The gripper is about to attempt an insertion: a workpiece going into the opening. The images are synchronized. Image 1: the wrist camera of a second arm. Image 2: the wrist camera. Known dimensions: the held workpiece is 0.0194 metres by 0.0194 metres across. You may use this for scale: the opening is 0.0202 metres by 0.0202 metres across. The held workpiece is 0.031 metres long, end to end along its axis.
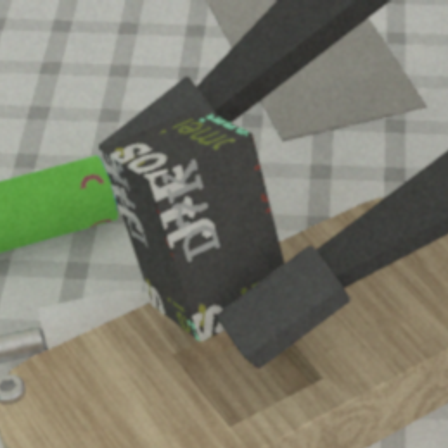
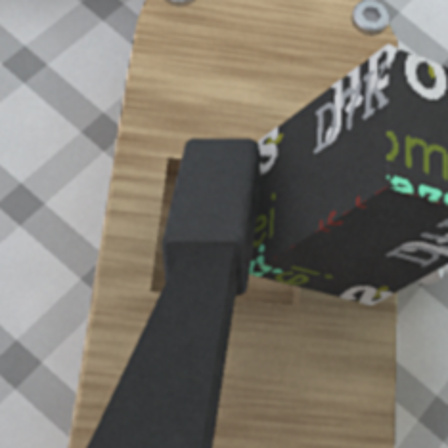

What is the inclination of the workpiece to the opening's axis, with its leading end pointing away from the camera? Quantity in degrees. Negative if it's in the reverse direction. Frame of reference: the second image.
-8

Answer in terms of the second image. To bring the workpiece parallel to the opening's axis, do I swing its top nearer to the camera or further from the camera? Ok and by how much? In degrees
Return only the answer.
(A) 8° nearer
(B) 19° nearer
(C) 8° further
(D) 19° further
A

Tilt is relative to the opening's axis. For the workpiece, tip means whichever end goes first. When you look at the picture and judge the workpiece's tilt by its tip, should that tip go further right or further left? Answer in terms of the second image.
The tip should go further right.

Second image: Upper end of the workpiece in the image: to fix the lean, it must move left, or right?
left
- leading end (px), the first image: (221, 301)
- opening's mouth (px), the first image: (247, 366)
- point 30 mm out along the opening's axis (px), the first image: (240, 247)
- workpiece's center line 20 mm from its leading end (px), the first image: (192, 201)
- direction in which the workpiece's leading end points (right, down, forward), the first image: [0.20, 0.76, 0.62]
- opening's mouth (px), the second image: (232, 230)
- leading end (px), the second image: (313, 223)
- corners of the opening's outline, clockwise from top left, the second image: (167, 157), (307, 174), (299, 306), (150, 291)
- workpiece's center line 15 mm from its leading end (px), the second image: (376, 183)
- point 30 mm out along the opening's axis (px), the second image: (271, 131)
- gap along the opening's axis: 7.6 mm
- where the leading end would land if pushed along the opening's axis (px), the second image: (302, 245)
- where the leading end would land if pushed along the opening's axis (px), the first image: (224, 329)
